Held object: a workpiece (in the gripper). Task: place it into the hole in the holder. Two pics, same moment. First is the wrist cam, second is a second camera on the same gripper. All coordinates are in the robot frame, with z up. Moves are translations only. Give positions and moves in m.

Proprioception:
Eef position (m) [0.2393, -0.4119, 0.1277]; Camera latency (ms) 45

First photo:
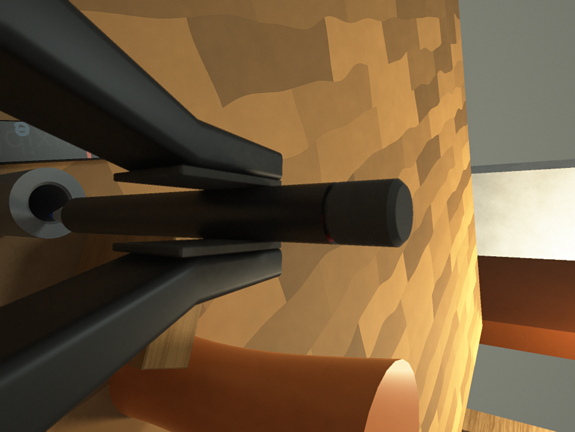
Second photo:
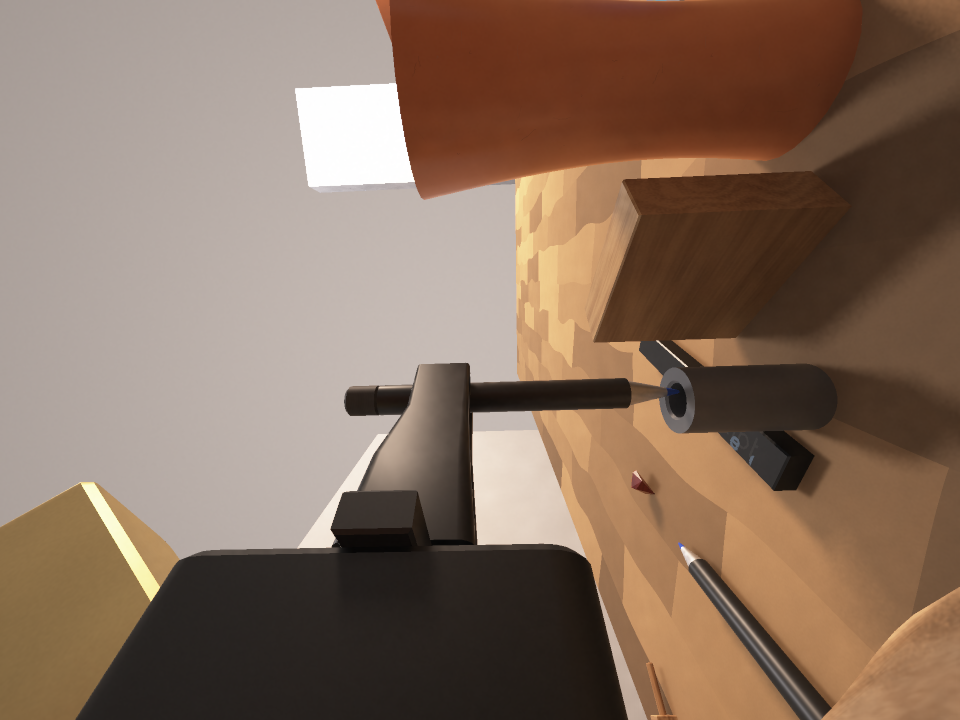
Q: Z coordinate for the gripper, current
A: 0.1277 m
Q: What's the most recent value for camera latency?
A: 45 ms
